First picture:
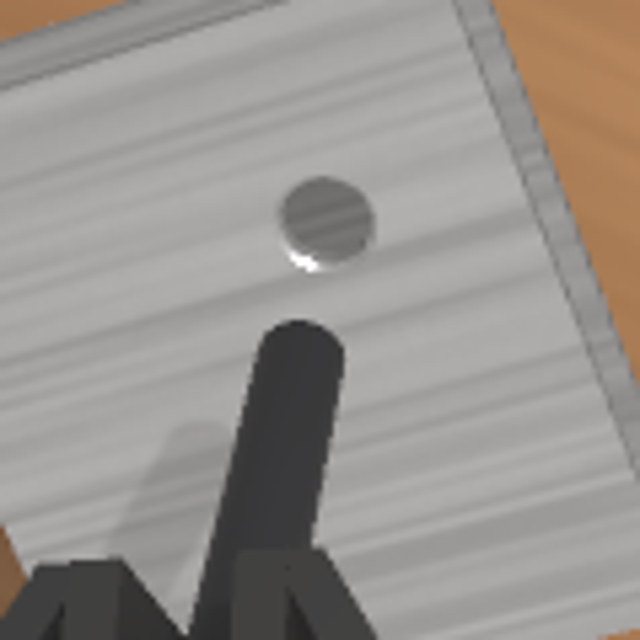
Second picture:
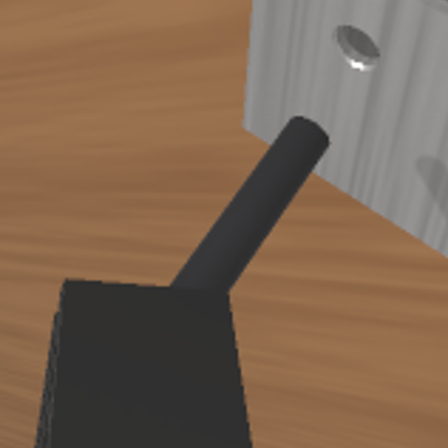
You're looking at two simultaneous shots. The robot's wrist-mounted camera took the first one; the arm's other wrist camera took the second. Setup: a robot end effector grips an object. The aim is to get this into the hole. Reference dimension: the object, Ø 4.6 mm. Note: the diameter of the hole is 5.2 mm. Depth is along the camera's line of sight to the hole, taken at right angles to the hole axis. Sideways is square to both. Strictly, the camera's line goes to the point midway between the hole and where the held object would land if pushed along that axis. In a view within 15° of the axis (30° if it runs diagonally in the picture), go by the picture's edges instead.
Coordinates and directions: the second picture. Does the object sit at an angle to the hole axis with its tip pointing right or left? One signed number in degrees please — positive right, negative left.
-5
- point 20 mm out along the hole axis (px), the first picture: (265, 402)
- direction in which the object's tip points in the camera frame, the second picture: [0.51, -0.61, 0.60]
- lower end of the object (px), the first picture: (301, 358)
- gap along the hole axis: 12 mm
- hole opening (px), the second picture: (355, 47)
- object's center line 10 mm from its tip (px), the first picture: (276, 473)
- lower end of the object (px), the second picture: (308, 133)
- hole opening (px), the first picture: (325, 224)
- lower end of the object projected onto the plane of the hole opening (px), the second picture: (373, 60)
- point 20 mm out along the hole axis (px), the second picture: (239, 178)
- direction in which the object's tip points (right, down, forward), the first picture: [0.05, -0.40, 0.92]
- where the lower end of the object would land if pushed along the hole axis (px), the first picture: (332, 259)
